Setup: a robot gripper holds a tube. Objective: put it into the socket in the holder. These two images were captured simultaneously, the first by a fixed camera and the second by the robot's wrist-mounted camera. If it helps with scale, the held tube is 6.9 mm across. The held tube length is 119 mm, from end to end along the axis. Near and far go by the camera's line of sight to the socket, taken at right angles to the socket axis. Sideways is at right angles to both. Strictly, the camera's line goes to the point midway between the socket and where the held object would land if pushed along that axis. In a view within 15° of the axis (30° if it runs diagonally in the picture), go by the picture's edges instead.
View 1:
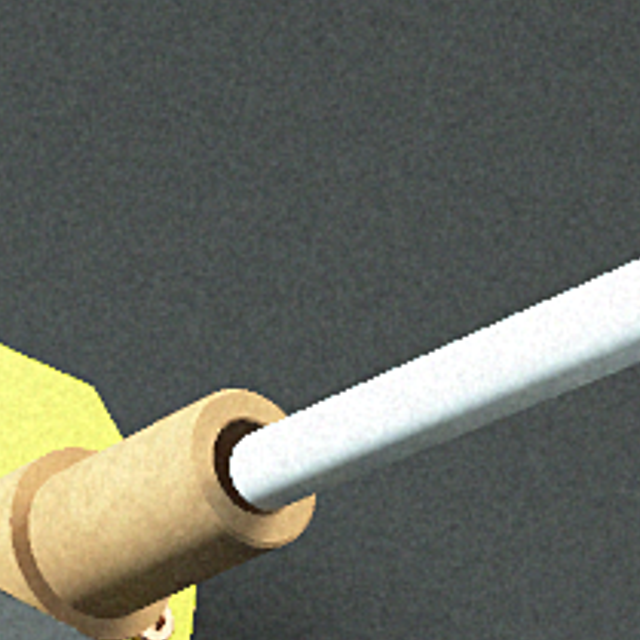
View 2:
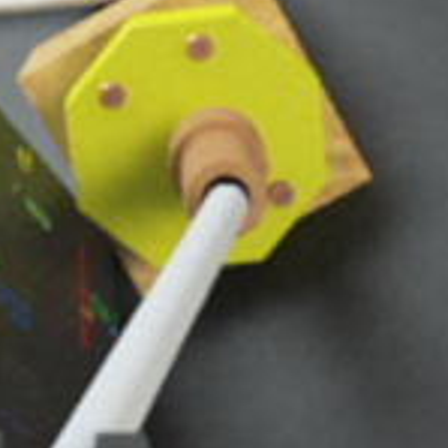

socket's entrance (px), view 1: (254, 466)
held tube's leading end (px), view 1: (266, 471)
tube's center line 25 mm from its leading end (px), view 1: (415, 407)
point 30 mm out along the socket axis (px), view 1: (484, 356)
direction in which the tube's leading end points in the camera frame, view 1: [-0.59, 0.12, 0.80]
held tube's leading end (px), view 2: (227, 205)
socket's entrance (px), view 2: (225, 199)
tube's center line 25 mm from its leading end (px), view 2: (201, 251)
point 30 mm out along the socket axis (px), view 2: (235, 250)
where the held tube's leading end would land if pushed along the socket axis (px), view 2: (227, 204)
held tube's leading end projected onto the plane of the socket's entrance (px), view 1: (260, 474)
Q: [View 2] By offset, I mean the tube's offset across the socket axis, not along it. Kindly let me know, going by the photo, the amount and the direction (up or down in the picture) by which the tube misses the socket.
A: Down, 0.8 mm
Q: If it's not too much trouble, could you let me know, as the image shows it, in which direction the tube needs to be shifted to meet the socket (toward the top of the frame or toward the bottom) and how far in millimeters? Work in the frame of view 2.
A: Toward the top of the frame, 0.8 mm
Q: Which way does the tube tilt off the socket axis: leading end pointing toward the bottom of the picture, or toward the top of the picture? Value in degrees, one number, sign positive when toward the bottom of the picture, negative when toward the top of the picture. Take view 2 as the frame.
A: -2
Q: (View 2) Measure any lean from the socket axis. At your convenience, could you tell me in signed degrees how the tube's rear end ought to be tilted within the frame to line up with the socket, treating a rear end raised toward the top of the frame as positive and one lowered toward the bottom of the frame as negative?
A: +2°
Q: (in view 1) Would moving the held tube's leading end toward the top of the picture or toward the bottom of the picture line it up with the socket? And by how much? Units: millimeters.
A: 0.8 mm up
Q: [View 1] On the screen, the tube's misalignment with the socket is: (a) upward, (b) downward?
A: (b) downward
